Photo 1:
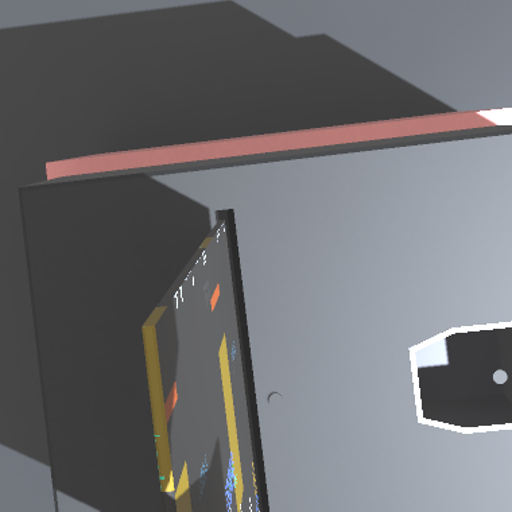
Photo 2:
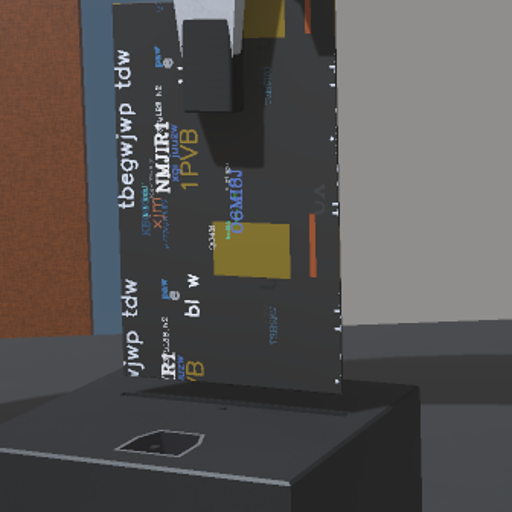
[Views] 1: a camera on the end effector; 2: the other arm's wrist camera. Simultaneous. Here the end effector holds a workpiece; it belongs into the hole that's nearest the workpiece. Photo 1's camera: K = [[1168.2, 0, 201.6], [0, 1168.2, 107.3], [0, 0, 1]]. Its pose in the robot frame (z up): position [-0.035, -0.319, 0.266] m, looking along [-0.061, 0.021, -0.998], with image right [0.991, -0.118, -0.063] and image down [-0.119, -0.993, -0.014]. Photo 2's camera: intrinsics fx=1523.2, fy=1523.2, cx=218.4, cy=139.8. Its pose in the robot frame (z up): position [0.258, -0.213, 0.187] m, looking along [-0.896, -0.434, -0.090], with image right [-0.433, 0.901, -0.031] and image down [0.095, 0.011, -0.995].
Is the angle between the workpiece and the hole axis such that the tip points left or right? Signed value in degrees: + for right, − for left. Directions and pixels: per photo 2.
0

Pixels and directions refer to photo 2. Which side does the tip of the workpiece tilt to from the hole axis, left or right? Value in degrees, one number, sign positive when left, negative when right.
0

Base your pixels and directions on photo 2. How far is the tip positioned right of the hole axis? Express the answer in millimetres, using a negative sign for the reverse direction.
-0.1

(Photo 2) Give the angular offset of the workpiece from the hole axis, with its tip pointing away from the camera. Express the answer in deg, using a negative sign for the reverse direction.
-1

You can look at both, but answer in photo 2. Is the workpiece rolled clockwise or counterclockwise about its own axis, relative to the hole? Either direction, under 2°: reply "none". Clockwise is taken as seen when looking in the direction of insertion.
none

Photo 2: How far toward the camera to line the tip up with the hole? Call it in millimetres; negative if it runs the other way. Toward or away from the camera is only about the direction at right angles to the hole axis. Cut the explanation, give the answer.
0.4

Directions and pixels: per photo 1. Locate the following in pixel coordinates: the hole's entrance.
(247, 402)

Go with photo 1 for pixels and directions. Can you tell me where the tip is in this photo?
(244, 411)

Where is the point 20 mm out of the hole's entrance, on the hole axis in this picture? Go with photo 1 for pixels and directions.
(243, 440)

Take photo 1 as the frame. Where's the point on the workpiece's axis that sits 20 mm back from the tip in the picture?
(238, 452)

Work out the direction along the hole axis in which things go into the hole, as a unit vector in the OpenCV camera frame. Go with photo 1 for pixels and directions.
[0.06, 0.01, 1.00]

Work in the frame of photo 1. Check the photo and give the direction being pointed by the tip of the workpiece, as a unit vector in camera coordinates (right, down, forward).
[0.07, 0.01, 1.00]

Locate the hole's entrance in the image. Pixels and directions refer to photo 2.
(230, 404)

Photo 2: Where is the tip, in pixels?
(229, 384)

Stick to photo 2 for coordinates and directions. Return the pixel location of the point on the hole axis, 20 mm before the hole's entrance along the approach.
(228, 316)

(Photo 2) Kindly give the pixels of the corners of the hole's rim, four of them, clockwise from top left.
(119, 395), (125, 392), (349, 413), (345, 416)

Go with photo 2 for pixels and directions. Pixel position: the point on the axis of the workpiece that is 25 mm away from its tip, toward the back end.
(227, 274)

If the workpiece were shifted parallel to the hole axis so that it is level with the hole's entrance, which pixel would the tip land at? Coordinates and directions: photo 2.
(230, 403)

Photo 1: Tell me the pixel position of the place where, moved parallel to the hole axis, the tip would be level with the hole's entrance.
(245, 404)
